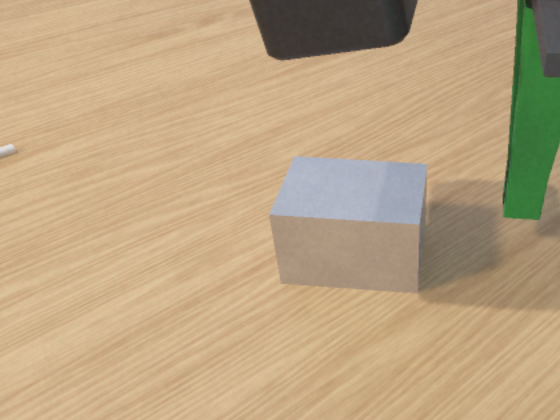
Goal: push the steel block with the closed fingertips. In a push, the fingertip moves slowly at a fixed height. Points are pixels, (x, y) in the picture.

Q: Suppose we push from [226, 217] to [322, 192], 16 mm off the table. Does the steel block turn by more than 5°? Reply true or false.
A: true
